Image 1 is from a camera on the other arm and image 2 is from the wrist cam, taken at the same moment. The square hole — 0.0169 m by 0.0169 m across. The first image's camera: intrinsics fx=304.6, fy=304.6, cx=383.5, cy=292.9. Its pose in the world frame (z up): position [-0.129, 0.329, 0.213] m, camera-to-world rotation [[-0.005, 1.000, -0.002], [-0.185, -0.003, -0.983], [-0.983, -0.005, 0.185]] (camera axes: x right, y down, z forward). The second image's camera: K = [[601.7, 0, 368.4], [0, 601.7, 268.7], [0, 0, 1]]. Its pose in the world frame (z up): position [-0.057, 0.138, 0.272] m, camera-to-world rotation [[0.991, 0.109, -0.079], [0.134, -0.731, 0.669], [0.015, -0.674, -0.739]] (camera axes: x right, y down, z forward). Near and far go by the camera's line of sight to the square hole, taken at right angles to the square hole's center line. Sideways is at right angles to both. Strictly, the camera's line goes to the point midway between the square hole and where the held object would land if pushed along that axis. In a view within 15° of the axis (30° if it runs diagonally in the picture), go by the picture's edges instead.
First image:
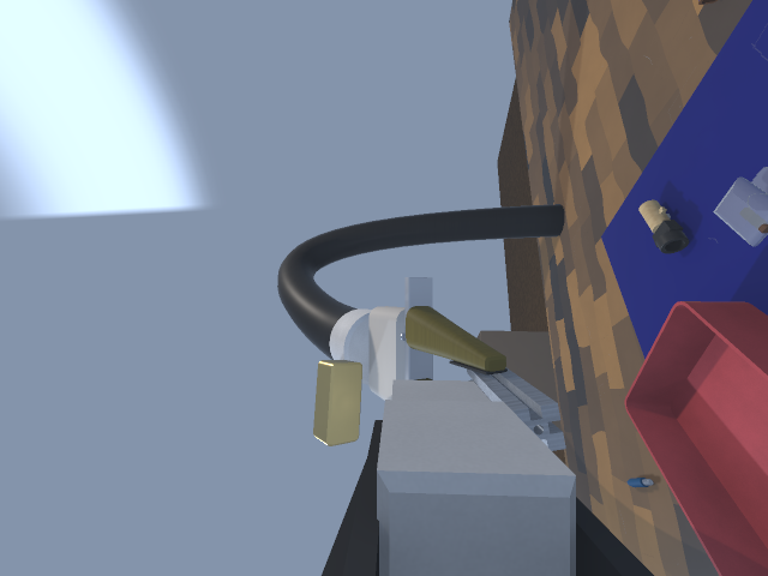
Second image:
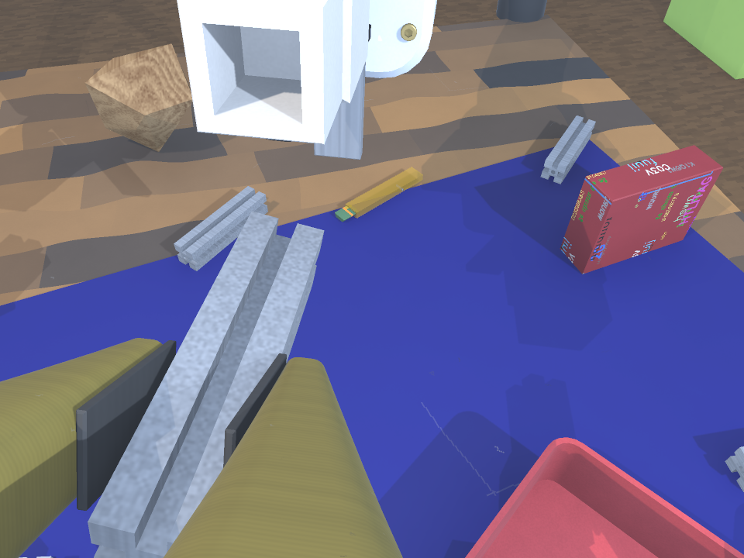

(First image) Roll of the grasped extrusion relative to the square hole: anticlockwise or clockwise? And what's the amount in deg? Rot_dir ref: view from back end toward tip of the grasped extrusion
10° clockwise
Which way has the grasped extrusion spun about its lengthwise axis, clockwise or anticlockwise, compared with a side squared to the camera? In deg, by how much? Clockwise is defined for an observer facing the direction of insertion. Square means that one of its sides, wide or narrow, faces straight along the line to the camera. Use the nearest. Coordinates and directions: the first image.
35° anticlockwise
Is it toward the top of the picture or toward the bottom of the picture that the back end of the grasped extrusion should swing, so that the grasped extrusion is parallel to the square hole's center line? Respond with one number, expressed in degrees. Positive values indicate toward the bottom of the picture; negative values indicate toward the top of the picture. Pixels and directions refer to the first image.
1
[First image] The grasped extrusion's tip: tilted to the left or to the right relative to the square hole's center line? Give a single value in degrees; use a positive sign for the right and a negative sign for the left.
0
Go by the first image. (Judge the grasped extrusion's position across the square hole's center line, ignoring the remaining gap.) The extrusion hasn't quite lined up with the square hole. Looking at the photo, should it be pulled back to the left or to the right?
It should be pulled back to the left.
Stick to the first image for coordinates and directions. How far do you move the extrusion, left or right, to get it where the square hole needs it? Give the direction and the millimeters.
35 mm left
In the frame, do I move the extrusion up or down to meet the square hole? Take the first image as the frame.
up
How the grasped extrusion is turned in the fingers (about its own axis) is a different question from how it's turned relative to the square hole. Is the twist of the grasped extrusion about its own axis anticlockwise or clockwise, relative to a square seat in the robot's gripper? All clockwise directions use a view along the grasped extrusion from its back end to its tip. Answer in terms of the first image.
clockwise
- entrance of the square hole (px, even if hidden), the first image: [432, 419]
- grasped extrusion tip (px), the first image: [538, 429]
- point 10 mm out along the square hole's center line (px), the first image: [429, 407]
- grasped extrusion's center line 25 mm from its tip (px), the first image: [509, 401]
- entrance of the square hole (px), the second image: [254, 75]
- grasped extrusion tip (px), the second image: [283, 249]
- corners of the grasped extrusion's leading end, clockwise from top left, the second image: [251, 211], [324, 230], [312, 284], [245, 266]
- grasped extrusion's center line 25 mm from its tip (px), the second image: [248, 333]
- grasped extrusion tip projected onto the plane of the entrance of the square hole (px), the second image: [288, 235]
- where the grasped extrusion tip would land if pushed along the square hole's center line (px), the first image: [546, 437]
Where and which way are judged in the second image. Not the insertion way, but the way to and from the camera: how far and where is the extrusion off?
29 mm too far from the camera
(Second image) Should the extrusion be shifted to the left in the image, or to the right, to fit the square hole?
It should be shifted to the left.
